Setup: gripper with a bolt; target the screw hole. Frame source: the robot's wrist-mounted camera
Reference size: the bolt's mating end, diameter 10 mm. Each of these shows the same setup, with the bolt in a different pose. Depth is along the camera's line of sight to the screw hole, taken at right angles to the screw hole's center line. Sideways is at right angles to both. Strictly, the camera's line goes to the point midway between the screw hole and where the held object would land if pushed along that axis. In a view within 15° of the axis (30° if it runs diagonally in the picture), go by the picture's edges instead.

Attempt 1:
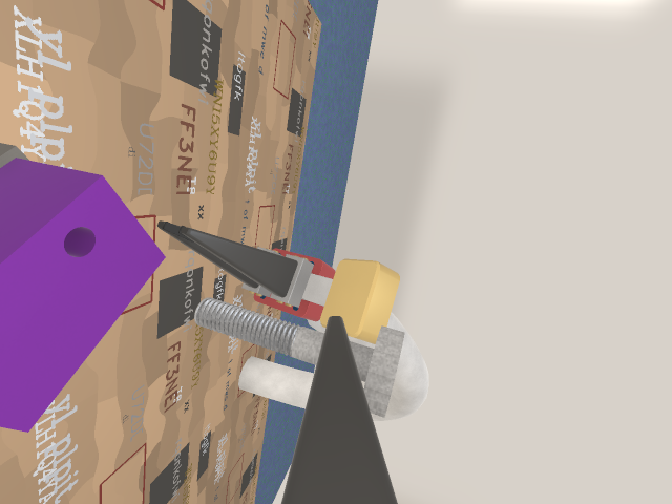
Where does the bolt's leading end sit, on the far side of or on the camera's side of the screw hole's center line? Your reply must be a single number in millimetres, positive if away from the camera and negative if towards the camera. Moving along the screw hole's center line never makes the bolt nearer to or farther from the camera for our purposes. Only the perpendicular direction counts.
9
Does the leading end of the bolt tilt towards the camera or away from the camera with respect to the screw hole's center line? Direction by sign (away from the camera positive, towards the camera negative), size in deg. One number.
1
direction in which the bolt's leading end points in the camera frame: [-0.94, -0.23, 0.24]

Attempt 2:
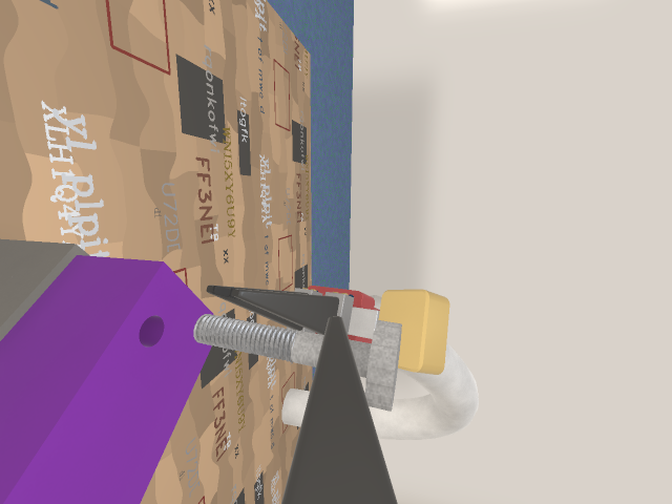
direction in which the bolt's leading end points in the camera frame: [-0.96, -0.11, 0.26]

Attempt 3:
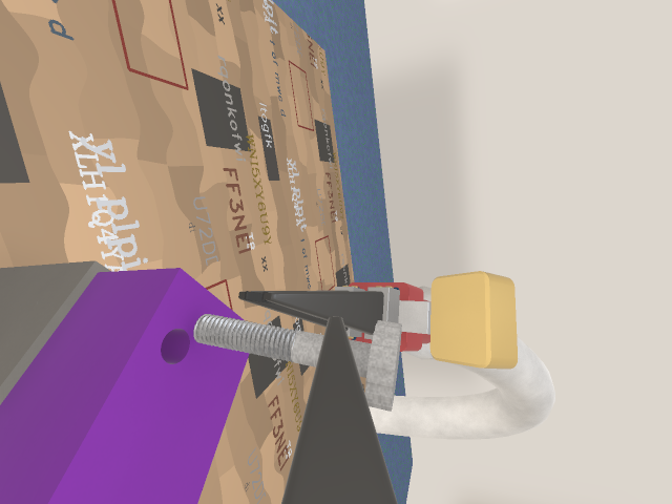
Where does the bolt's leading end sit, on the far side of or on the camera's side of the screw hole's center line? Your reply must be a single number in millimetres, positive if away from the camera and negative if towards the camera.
7
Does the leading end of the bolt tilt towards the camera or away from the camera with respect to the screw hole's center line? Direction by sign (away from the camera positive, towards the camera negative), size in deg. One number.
-10
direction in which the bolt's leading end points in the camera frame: [-0.96, -0.11, 0.26]

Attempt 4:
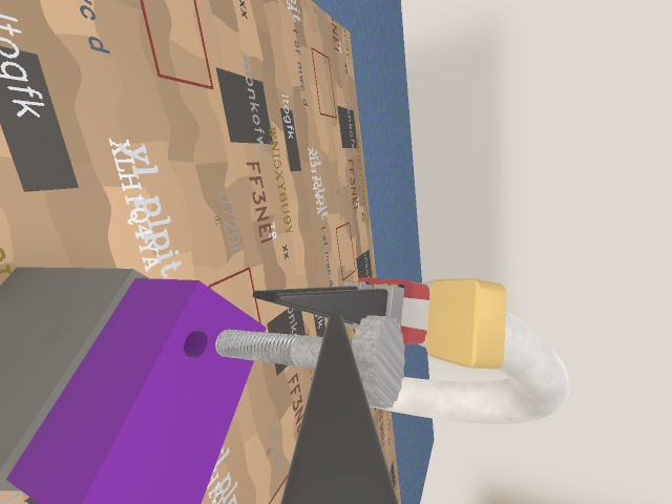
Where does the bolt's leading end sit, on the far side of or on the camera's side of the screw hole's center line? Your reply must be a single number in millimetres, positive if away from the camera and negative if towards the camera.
0
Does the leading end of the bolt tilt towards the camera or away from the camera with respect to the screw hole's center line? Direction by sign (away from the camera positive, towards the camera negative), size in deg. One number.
3
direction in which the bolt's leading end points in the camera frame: [-0.87, 0.06, 0.49]

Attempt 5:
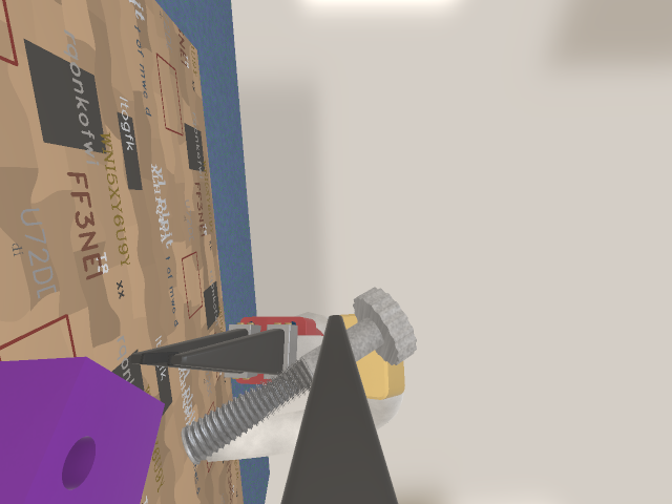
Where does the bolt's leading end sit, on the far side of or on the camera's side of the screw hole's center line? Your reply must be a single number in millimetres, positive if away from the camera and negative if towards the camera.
1
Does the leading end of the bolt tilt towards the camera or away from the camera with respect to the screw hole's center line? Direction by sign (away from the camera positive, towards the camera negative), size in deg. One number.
-3
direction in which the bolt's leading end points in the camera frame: [-0.85, 0.42, -0.33]

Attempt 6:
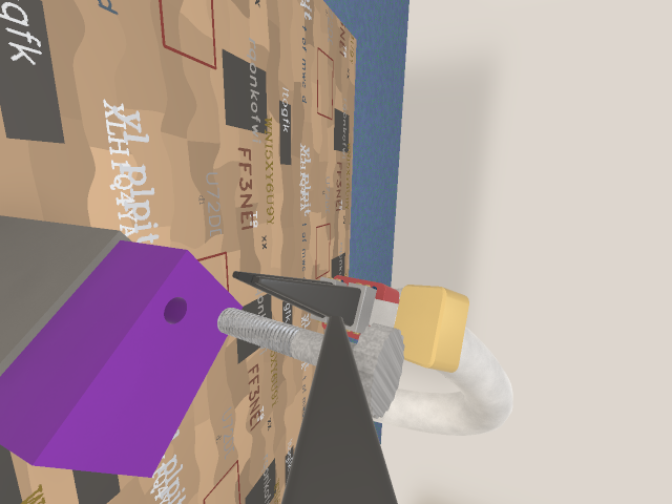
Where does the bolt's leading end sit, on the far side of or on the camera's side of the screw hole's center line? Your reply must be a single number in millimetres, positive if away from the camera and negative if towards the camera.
1
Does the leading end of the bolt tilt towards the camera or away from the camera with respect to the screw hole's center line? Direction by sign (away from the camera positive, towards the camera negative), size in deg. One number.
8
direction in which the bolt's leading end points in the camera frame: [-0.85, -0.11, 0.51]

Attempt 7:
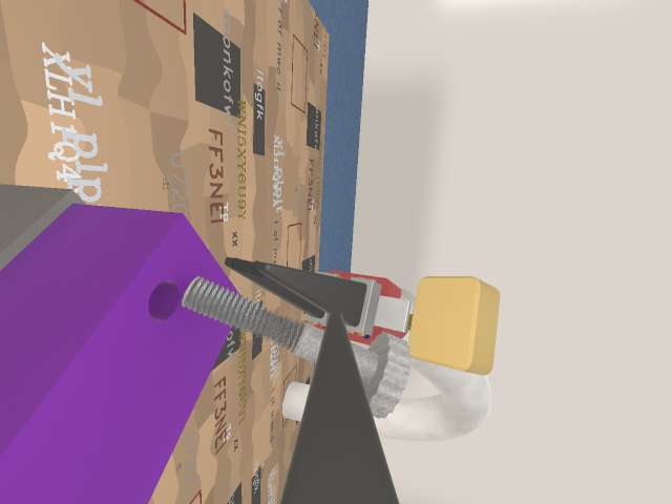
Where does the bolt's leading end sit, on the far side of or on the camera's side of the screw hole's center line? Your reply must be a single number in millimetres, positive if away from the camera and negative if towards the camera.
5
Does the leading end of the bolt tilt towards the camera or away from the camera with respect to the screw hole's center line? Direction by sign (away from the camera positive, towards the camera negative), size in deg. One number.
-23
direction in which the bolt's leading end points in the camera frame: [-0.91, -0.42, -0.08]

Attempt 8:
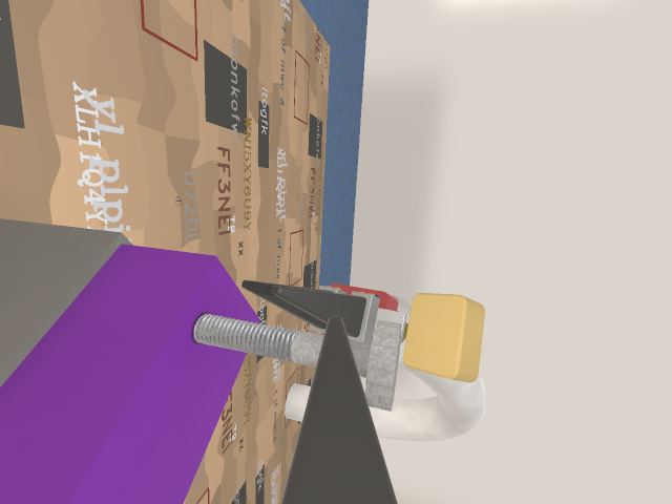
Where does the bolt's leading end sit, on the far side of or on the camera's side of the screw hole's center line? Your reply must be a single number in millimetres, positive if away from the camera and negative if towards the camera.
0
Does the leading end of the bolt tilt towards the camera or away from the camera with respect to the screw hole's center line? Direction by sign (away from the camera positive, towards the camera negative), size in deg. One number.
0
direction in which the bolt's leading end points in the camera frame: [-0.96, -0.11, 0.26]
